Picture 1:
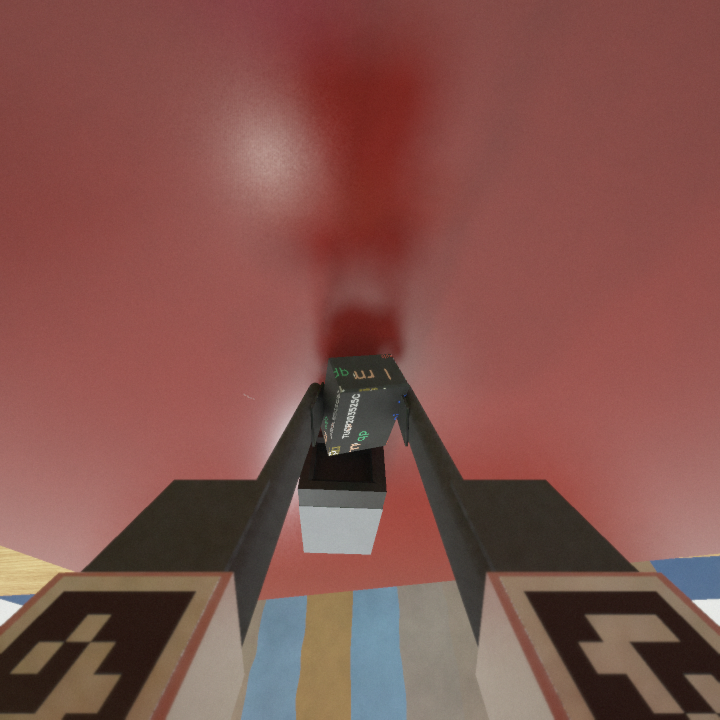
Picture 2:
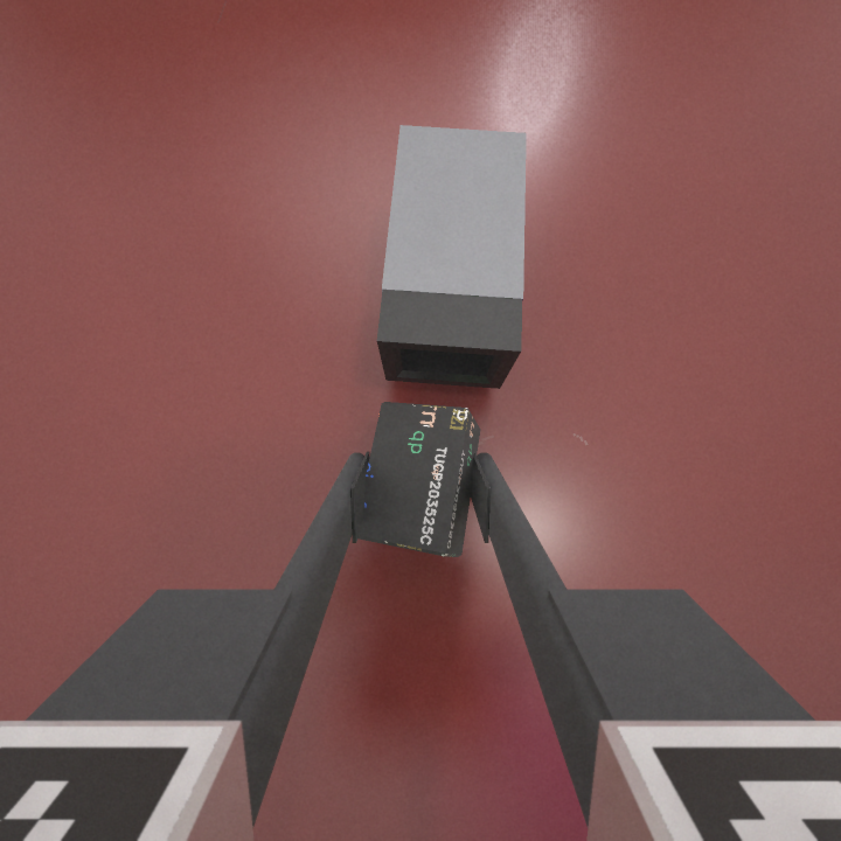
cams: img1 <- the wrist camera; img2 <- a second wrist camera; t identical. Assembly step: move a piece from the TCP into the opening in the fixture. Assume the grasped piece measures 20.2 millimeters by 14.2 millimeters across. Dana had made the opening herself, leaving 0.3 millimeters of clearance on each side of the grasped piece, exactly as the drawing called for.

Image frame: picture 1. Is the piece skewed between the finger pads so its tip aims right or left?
Left

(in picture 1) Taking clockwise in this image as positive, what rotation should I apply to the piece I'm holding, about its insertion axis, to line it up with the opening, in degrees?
+18°

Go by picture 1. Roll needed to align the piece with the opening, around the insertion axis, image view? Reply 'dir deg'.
cw 18

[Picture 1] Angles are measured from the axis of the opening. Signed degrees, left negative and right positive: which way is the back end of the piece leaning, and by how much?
+6°

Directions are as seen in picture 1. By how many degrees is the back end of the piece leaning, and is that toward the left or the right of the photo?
6°, toward the right.

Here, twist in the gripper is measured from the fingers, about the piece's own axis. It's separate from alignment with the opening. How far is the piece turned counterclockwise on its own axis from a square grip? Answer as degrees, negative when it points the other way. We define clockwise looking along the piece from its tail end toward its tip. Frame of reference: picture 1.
+18

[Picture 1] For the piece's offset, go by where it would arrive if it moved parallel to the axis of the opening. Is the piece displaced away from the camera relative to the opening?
Yes
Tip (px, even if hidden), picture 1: [351, 434]
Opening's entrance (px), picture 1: [344, 458]
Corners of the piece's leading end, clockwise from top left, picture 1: [321, 423], [370, 416], [382, 445], [329, 455]
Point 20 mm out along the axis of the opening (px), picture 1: [346, 423]
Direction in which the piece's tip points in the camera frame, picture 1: [-0.18, 0.76, 0.63]
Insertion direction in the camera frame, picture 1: [-0.08, 0.78, 0.62]
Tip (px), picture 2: [433, 414]
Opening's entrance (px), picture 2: [445, 367]
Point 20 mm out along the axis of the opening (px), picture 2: [439, 452]
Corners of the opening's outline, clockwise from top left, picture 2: [399, 351], [495, 358], [485, 381], [402, 375]
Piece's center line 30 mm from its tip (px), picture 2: [408, 546]
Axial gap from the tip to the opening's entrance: 10.5 mm
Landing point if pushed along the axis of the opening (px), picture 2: [436, 371]
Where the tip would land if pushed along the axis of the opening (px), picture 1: [349, 451]

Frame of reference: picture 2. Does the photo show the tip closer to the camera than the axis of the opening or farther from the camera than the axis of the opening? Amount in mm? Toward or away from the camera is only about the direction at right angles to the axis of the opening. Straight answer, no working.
Farther, 3.1 mm

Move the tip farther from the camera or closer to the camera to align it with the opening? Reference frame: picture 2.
Closer

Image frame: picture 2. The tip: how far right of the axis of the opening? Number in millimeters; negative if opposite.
-2.1

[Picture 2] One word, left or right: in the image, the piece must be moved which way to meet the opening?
right
